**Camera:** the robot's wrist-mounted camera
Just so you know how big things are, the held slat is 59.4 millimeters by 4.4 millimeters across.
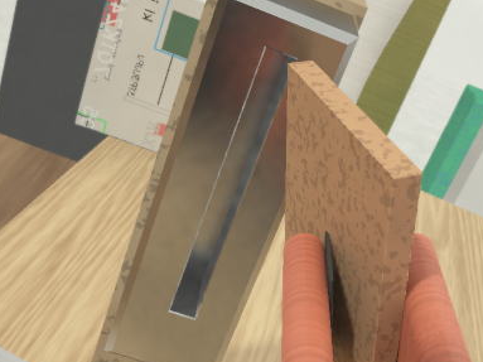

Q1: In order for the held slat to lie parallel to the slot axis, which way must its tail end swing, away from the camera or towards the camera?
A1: towards
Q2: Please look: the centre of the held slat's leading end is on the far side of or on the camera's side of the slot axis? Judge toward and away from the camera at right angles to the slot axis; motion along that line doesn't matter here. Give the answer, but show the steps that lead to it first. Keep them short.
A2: Leading end at [295, 211], slot at [226, 196]
Gap along the axis ≈ 7.9 mm
Pushed straight in, it lands at [295, 194]
Its miss has a component of 7.7 px towards the camera
Scale that way ≈ 4.57 px/mm
Offset = 7.7 / 4.57 = 1.7 mm
Answer: camera's side
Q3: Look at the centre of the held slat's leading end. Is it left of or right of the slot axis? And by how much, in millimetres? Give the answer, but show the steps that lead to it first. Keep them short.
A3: Leading end at [295, 211], slot at [226, 196]
Gap along the axis ≈ 7.9 mm
Pushed straight in, it lands at [295, 194]
Its miss has a component of 68.0 px right
Scale that way ≈ 5.0 px/mm
Offset = 68.0 / 5.0 = 13.6 mm
Answer: right, 13.6 mm
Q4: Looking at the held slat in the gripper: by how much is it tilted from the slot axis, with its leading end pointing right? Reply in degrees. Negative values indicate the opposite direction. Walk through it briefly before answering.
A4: Leading end at [295, 211]
30 mm back along its center line: [358, 304]
If it were straight, that would be at [296, 293]
The difference has a component of 64.7 px right
At about 6.17 px/mm, that's 64.7 / 6.17 = 10.5 mm
Its tail end leans asin(10.5 / 30) = 20° that way, so its leading end points left
Answer: -20
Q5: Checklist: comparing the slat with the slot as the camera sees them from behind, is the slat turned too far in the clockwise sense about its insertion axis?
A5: No
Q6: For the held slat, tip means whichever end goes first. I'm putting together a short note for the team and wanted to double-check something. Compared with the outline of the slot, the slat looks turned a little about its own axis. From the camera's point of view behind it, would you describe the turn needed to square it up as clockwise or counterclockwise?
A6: Clockwise
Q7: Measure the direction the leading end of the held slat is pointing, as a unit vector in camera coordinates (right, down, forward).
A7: [-0.34, -0.58, 0.74]
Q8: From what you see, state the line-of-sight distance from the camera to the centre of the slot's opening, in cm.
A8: 16.1 cm
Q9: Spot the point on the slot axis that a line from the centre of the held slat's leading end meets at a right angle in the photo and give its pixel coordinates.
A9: [224, 213]
